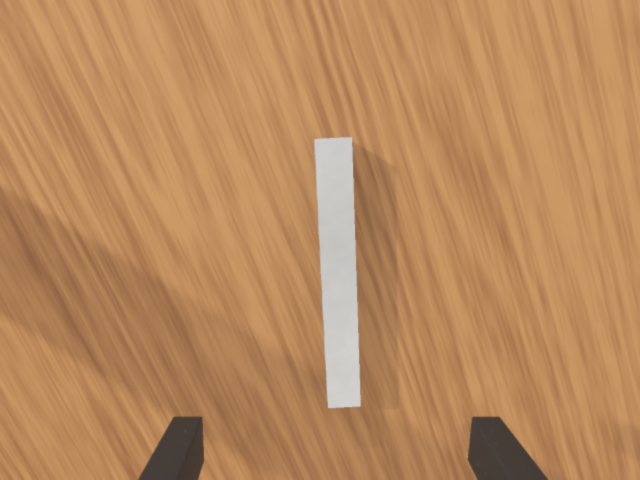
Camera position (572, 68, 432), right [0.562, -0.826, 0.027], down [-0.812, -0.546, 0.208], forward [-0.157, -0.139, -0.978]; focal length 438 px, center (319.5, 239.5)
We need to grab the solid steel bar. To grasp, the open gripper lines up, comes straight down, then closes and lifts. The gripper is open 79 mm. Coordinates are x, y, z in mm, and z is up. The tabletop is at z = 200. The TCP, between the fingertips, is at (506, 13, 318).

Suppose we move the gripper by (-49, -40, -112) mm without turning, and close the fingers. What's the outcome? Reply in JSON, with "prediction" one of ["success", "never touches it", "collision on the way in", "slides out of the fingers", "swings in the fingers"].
{"prediction": "never touches it"}
